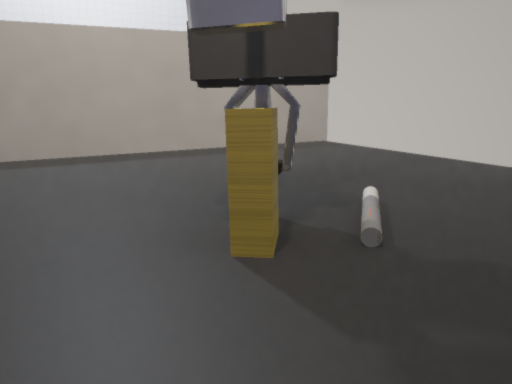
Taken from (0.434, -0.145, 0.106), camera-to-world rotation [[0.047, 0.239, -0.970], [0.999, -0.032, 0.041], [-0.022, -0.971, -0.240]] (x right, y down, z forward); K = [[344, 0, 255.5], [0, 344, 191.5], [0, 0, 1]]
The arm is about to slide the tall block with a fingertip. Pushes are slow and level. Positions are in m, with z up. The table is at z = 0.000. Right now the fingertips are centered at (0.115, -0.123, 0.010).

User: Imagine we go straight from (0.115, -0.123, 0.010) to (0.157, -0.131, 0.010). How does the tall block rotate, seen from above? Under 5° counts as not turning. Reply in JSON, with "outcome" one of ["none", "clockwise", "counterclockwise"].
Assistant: {"outcome": "none"}
